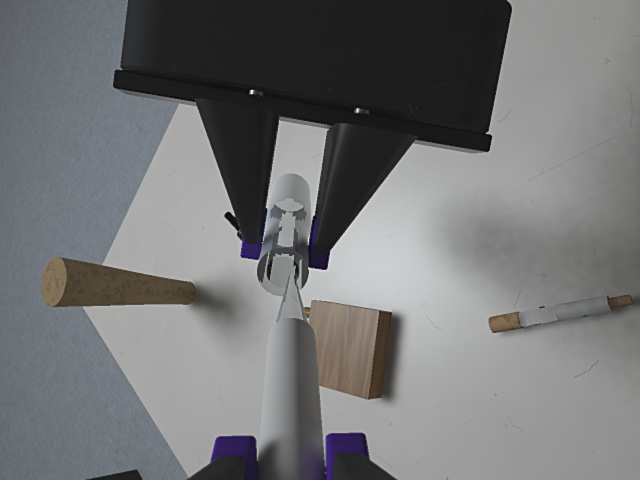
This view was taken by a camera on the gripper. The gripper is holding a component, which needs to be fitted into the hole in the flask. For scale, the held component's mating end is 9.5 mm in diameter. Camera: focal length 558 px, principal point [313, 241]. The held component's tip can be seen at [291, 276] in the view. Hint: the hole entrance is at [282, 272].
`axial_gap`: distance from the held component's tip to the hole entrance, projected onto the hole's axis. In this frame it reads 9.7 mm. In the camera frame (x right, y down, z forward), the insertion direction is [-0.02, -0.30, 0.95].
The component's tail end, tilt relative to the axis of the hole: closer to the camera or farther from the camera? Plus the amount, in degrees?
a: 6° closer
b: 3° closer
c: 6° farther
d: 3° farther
d

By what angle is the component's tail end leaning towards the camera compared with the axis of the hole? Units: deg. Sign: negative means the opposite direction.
-3

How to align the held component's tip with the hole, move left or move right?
left

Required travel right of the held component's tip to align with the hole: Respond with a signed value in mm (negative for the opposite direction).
-2.9

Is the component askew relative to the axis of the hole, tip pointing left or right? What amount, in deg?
left, 1°

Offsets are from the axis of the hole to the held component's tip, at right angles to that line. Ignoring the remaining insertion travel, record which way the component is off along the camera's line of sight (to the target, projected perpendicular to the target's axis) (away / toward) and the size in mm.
Toward, 2.5 mm
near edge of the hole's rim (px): [284, 256]
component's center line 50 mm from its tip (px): [291, 370]
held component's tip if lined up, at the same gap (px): [281, 283]
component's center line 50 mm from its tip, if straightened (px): [287, 361]
